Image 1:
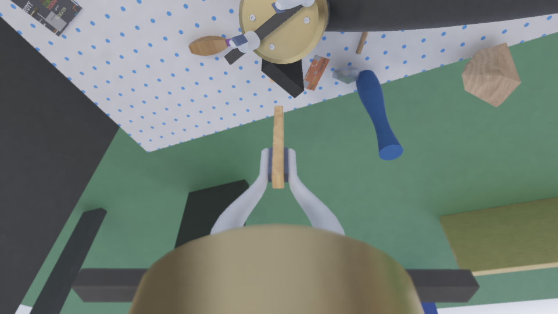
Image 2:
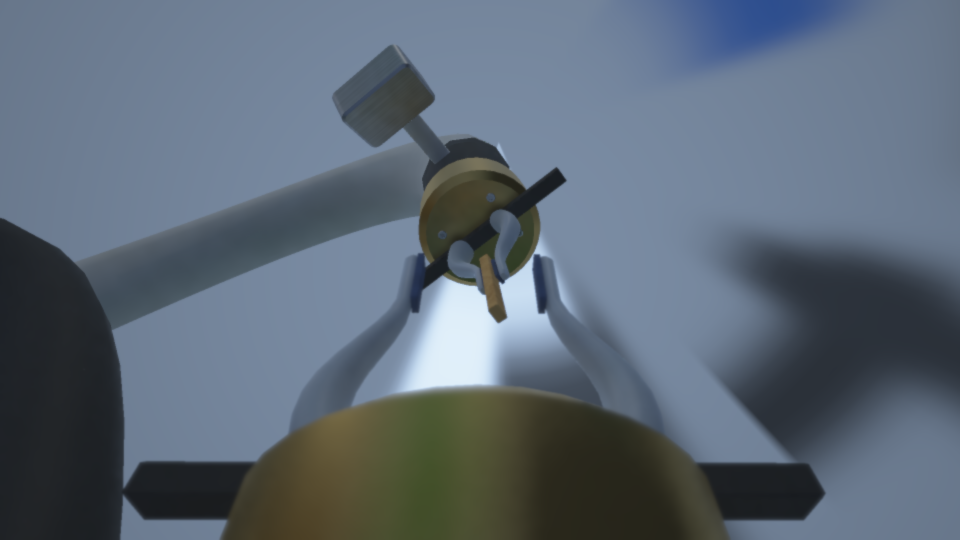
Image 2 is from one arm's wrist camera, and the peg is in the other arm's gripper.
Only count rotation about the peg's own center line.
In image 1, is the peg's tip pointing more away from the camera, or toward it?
Away

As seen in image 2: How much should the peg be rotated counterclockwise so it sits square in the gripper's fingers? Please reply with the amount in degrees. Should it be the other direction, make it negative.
3
